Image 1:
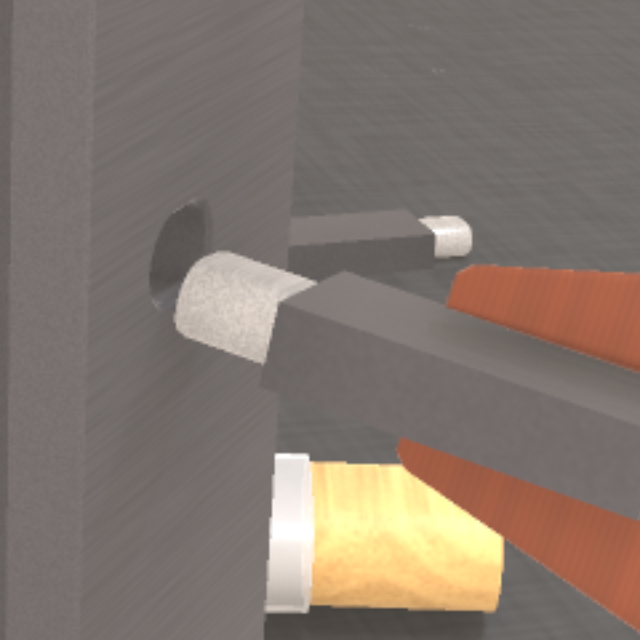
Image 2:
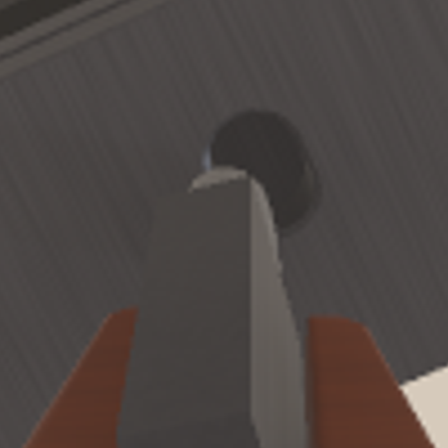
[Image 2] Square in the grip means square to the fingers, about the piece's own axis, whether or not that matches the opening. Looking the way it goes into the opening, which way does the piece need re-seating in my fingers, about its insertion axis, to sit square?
Clockwise
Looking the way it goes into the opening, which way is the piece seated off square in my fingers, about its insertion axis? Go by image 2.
Counterclockwise
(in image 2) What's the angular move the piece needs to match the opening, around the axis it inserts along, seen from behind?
8.5 degrees counterclockwise
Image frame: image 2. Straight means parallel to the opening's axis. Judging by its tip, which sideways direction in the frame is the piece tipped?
Right
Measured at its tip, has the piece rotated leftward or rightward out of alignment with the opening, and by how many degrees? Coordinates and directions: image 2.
Rightward, 6.5°
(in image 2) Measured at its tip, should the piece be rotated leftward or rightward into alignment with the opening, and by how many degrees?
Leftward, 6.5°
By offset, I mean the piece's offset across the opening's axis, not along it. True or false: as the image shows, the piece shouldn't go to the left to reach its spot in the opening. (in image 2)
True
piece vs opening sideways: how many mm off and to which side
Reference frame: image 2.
3.6 mm, left
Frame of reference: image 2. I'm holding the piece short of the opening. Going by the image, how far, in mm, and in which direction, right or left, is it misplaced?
3.6 mm, left
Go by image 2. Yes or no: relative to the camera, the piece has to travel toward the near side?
Yes
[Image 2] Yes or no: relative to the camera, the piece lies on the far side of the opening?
Yes
